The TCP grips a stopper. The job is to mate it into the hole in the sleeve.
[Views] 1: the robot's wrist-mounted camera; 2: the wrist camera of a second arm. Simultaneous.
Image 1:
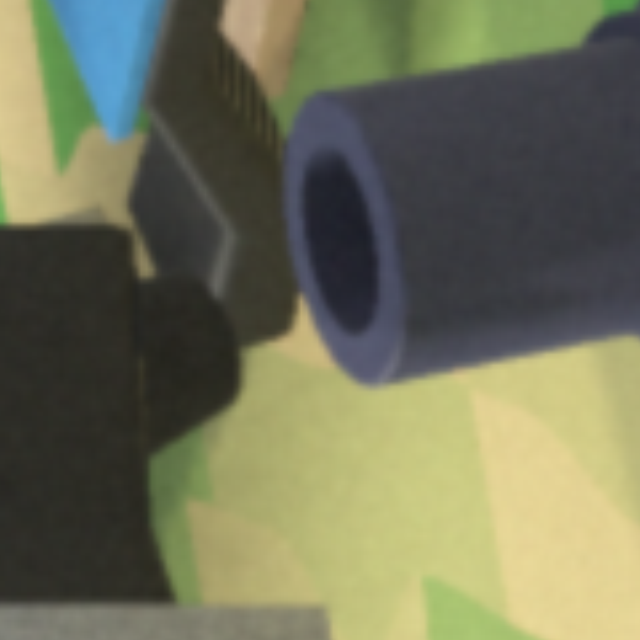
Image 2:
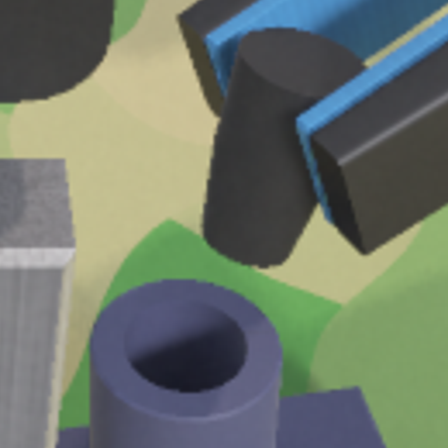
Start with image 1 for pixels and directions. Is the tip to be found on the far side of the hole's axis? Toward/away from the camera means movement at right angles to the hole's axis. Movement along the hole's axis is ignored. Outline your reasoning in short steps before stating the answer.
Image 1: tip at (198, 340), hole at (339, 240)
Image 2: tip at (245, 238), hole at (185, 345)
Let g be the gap along the axis, d the offset away from image 1's camera, and s the offset downward in image 1
s ≈ 5.2 mm
In image 1 it looks 11.1 mm out along the axis: 0.94 g + 0.35 d = 11.1
In image 2 it looks 12.5 mm out along the axis: 0.68 g - 0.71 d - 0.19 s = 12.5
Solving: g = 13.9 mm, d = -5.7 mm
Answer: No
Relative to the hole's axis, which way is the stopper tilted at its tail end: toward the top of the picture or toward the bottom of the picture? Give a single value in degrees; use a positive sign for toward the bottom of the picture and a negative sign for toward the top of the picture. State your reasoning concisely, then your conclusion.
Tip at (198, 340)
10 mm back along its center line: (82, 389)
If it were straight, that would be at (65, 366)
The difference has a component of 24.5 px toward the bottom of the picture
At about 14.28 px/mm, that's 24.5 / 14.28 = 1.7 mm
Its tail end leans asin(1.7 / 10) = 10° that way, so its tip points toward the top of the picture
Answer: 10
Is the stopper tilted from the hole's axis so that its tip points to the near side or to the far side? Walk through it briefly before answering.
If it were straight, the stopper would be seen about 73° from end-on
It's seen about 61° from end-on
Its tail end leans 73 - 61 = 12° to the near side, so its tip points to the far side
Answer: Far side
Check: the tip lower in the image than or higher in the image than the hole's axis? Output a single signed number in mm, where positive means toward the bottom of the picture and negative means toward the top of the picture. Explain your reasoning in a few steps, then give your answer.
Tip at (198, 340), hole at (339, 240)
Gap along the axis ≈ 14.0 mm
Pushed straight in, it lands at (379, 304)
Its miss has a component of 70.1 px toward the bottom of the picture
Scale that way ≈ 13.58 px/mm
Offset = 70.1 / 13.58 = 5.2 mm
Answer: 5.2
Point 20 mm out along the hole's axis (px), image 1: (85, 289)
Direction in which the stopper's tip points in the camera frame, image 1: [0.84, -0.34, 0.43]
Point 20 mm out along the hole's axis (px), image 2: (189, 222)
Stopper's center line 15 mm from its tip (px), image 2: (281, 132)
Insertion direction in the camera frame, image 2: [0.08, 0.81, 0.58]
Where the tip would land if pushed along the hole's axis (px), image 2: (240, 323)
